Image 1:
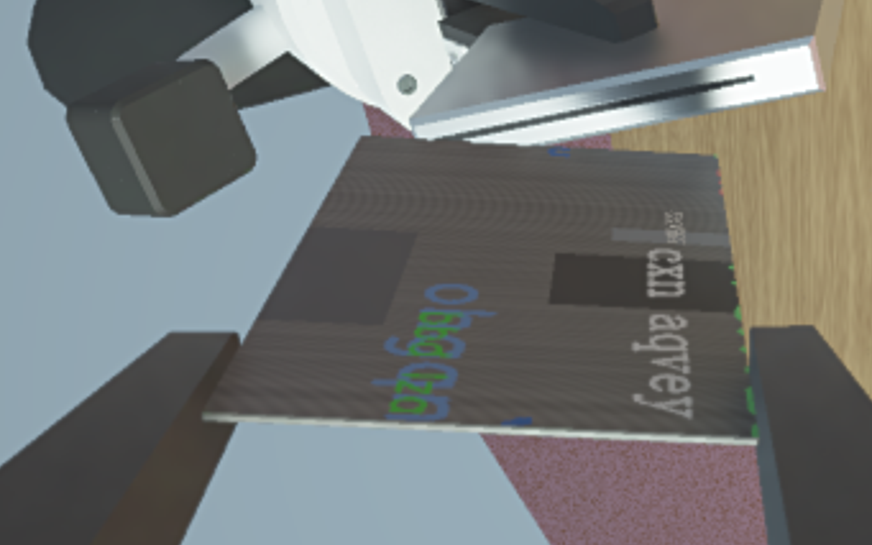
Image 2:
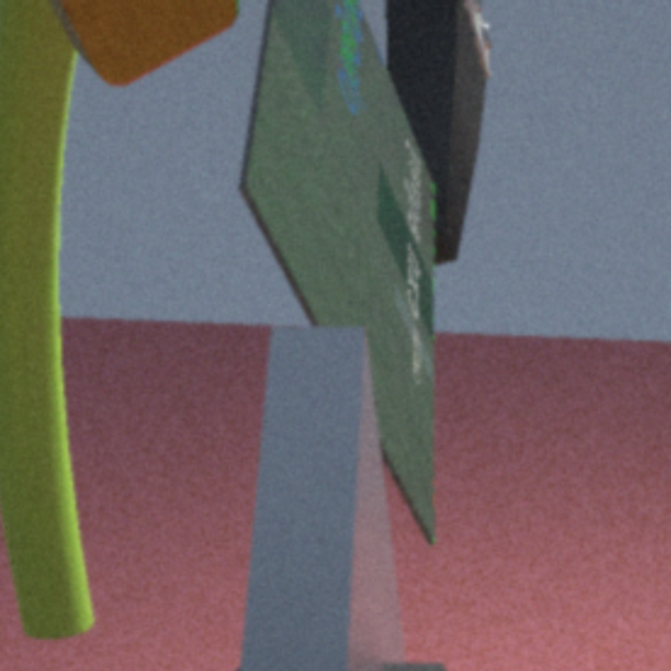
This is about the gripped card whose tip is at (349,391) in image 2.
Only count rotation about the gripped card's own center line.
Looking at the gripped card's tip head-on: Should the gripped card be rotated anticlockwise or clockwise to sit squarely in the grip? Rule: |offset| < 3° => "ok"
Clockwise

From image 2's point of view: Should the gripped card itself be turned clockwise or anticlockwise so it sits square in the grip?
Clockwise
